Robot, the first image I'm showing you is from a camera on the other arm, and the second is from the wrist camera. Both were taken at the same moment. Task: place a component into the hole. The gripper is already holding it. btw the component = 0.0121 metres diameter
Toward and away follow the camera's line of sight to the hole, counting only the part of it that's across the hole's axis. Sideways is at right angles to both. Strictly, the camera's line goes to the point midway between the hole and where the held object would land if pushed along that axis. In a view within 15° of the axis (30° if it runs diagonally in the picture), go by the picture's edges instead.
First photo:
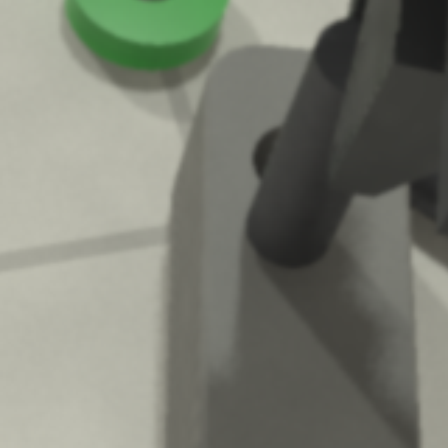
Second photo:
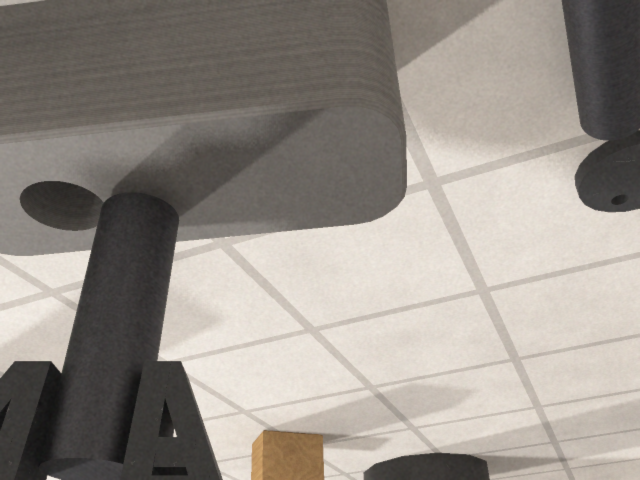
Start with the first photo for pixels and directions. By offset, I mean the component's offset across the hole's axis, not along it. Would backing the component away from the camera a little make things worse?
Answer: No
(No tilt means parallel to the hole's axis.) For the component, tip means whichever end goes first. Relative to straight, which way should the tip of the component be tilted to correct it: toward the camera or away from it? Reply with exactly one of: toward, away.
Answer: away
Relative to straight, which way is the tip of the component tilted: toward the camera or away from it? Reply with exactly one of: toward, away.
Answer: toward
